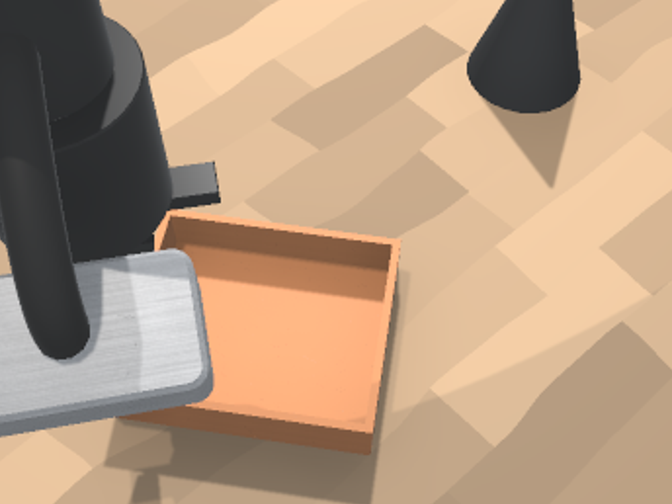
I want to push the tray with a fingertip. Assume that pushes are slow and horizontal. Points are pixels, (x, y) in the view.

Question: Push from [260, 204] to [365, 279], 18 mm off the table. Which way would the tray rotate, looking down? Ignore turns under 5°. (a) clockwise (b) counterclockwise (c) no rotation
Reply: a
